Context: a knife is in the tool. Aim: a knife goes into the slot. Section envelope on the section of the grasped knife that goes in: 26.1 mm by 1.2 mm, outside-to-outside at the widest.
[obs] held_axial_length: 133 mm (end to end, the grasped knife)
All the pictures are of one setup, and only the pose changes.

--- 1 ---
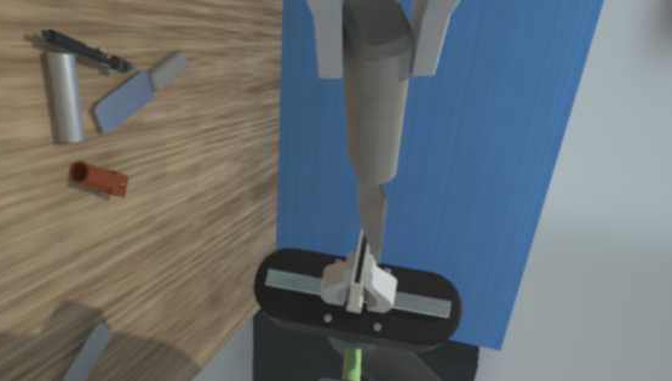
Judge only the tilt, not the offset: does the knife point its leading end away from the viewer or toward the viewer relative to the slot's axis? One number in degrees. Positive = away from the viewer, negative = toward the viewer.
0
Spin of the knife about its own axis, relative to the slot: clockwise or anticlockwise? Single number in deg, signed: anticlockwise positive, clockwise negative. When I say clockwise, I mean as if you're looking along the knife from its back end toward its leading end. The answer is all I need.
+29
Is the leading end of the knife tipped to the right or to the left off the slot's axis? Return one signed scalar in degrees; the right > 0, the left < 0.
+2
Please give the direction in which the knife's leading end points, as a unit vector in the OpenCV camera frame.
[0.03, 0.24, 0.97]

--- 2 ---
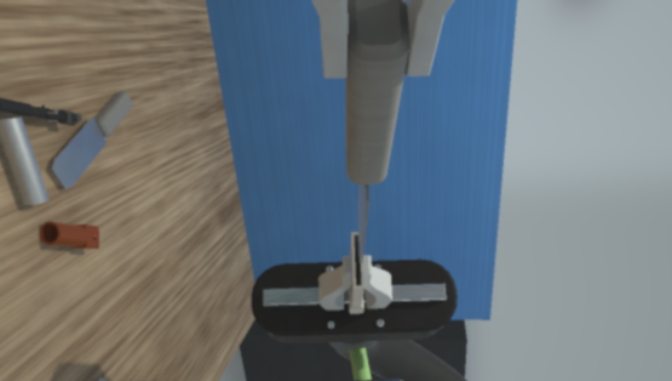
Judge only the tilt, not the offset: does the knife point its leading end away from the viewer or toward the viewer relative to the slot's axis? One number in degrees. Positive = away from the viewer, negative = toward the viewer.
0
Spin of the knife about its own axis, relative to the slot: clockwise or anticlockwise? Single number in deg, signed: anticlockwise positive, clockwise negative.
0
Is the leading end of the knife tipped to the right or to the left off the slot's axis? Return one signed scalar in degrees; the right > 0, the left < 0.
0
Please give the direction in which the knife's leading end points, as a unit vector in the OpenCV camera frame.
[-0.01, 0.24, 0.97]

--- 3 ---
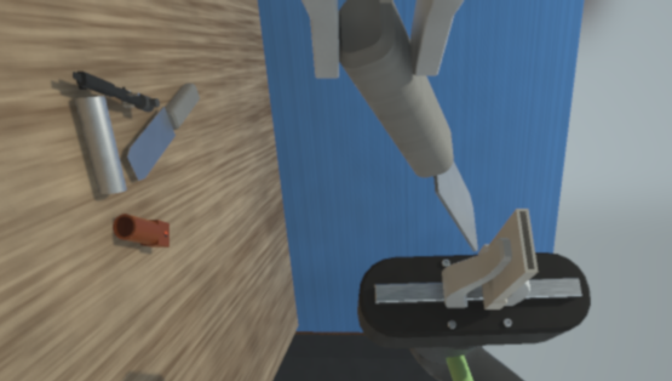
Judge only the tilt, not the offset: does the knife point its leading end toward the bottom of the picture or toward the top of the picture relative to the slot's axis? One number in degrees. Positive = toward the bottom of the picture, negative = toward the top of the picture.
-4
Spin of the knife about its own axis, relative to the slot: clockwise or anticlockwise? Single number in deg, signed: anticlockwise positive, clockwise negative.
0
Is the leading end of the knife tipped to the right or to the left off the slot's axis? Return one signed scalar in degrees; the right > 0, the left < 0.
+24
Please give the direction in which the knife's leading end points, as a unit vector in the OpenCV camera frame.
[0.40, 0.20, 0.89]

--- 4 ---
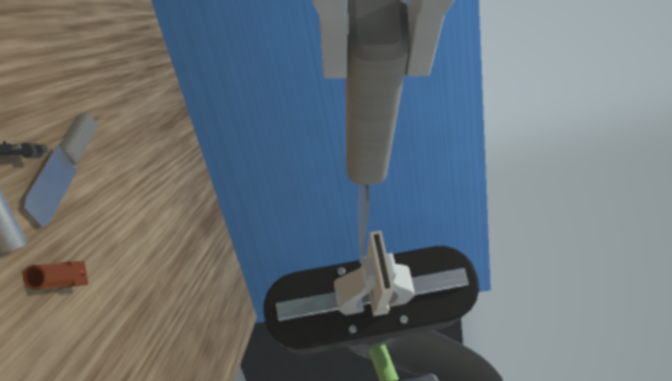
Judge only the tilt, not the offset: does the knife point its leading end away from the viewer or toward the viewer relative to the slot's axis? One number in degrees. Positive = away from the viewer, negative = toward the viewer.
-2
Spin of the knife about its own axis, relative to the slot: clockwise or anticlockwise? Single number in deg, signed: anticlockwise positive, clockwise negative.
-9
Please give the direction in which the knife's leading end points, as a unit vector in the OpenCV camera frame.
[-0.01, 0.24, 0.97]

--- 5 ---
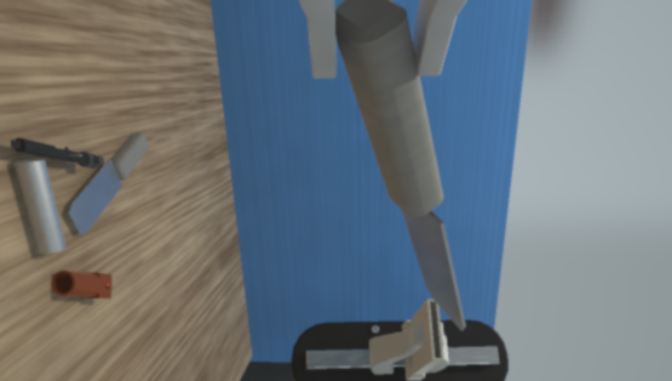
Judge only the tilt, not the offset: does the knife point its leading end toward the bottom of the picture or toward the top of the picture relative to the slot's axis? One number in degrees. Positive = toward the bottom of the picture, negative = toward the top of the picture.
+13
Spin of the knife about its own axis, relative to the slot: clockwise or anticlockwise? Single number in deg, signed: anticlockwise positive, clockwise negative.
+30
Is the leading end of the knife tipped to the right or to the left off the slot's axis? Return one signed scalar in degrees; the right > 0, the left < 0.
+21
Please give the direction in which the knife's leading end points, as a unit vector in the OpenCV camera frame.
[0.29, 0.51, 0.81]

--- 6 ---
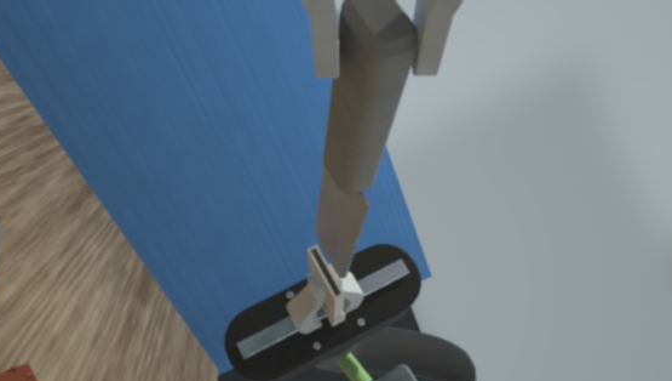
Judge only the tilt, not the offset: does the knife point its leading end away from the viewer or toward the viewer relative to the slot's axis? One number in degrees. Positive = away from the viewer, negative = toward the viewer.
-3
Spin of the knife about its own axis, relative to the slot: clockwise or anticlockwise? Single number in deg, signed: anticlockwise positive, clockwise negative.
+1
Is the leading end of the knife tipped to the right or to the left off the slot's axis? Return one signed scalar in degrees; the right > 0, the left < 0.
-4
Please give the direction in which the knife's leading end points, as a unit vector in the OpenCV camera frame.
[-0.12, 0.31, 0.94]

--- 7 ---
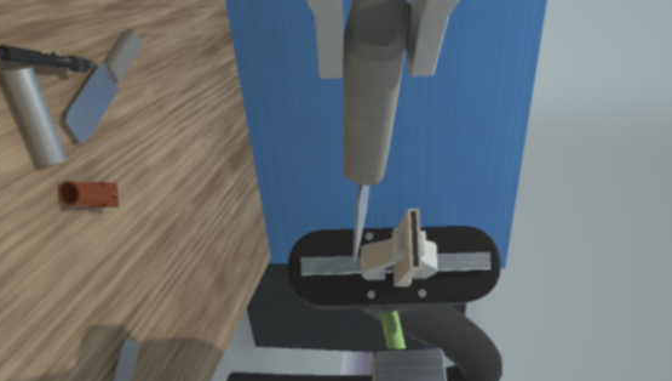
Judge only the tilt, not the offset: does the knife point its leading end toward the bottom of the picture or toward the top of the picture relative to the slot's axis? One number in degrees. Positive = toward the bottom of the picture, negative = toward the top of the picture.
+8
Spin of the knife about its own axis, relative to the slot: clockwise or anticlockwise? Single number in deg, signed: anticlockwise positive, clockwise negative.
-14
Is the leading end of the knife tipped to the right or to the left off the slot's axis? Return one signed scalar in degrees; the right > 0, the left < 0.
0
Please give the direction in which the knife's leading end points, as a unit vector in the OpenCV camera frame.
[-0.01, 0.24, 0.97]

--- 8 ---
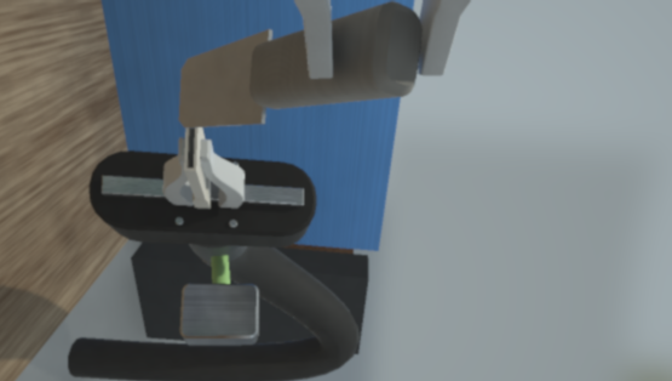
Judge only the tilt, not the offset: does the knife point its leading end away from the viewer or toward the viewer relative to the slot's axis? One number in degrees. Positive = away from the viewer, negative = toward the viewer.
+28
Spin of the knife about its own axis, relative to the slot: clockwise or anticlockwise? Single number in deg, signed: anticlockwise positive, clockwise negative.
+1
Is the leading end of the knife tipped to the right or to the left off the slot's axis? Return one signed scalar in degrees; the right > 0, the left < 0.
-20
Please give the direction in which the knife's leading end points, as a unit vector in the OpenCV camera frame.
[-0.61, -0.24, 0.76]
